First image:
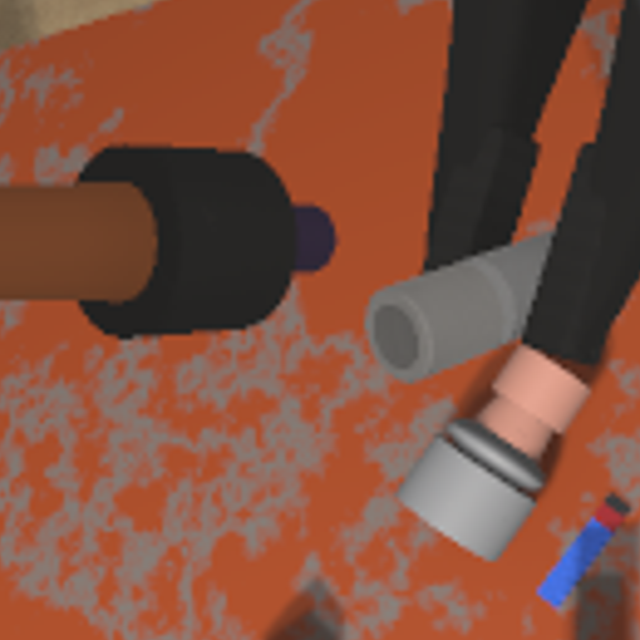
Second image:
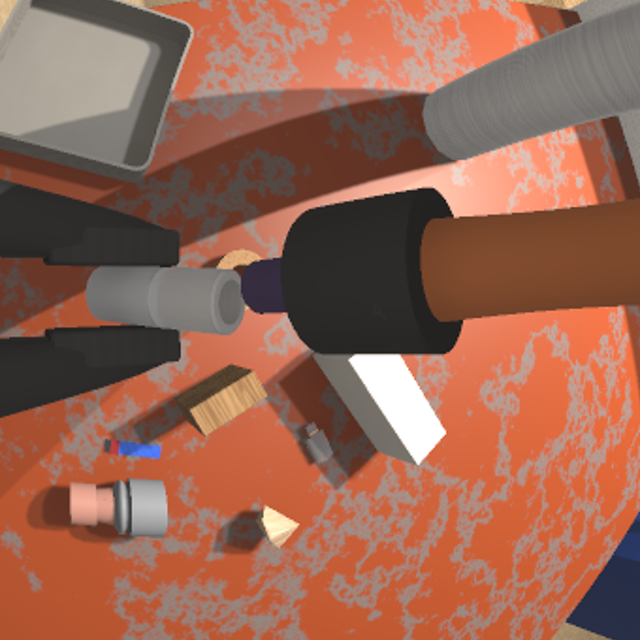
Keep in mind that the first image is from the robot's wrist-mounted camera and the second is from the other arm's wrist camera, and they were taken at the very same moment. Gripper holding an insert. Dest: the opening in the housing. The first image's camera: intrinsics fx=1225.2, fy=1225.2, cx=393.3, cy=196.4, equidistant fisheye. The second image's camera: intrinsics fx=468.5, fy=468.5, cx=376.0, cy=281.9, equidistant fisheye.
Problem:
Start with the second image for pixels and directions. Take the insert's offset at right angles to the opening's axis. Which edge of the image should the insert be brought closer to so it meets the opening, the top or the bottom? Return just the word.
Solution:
bottom

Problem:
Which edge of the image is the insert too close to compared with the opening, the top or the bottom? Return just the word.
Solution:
top

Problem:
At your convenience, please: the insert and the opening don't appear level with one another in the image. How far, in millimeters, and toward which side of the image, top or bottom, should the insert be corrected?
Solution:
Toward the bottom, 2 mm

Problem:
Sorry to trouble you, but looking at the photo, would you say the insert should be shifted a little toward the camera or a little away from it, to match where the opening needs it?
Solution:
away

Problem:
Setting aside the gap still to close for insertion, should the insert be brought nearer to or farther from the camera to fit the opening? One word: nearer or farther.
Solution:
farther

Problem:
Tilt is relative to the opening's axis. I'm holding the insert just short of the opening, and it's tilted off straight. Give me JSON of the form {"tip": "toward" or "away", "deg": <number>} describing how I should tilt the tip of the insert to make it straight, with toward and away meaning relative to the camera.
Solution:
{"tip": "toward", "deg": 15}

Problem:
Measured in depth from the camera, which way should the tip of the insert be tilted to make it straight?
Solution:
Toward the camera

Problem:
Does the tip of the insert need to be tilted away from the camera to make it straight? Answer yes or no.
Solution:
no

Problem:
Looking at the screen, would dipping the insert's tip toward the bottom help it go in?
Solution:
No

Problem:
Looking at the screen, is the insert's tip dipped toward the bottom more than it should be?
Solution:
Yes

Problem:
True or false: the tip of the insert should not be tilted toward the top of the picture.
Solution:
False
